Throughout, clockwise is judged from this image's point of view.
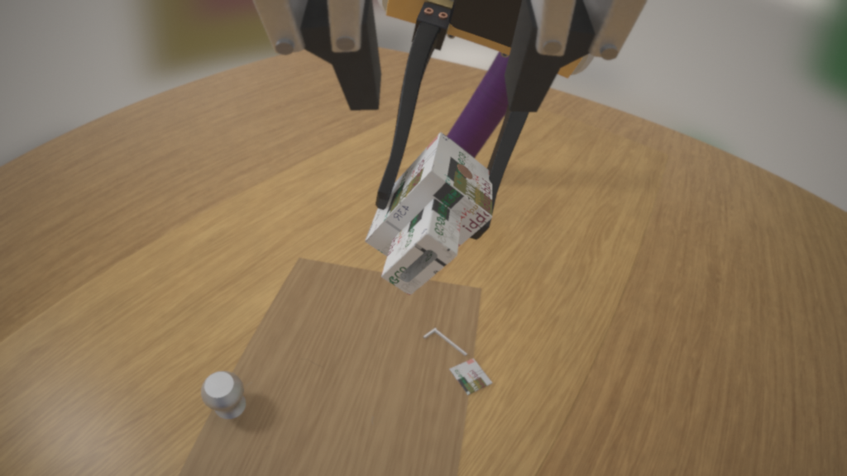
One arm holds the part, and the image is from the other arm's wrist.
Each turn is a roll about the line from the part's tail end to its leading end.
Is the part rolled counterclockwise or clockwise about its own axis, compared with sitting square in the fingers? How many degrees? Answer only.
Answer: clockwise, 21 degrees
